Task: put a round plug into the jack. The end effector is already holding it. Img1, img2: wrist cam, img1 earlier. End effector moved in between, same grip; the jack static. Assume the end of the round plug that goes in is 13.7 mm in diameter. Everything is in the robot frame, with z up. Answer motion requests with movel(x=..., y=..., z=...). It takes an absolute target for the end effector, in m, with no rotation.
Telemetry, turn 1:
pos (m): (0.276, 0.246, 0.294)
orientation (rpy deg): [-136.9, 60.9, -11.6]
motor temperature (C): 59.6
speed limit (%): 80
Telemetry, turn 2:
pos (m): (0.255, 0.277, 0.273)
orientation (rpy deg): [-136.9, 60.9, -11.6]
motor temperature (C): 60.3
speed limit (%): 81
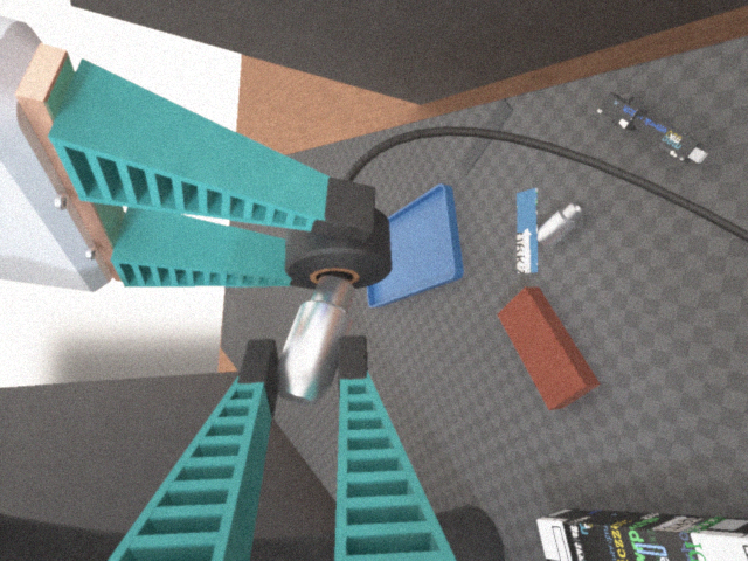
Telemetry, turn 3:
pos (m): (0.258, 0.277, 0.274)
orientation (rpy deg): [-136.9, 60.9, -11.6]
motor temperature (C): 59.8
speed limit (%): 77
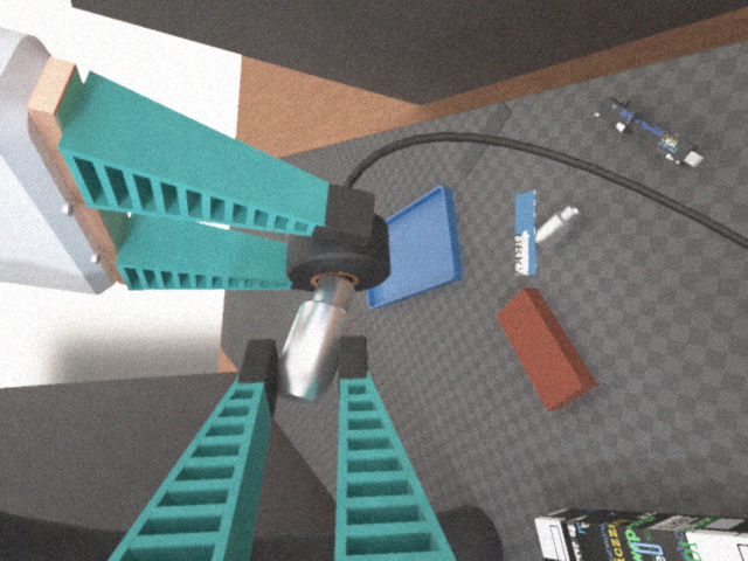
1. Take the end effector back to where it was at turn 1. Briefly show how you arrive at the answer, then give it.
Now at (0.258, 0.277, 0.274)
Move by (0.018, -0.031, 0.020)
x: 0.258 + 0.018 = 0.276
y: 0.277 - 0.031 = 0.246
z: 0.274 + 0.020 = 0.294
Final answer: movel(x=0.276, y=0.246, z=0.294)
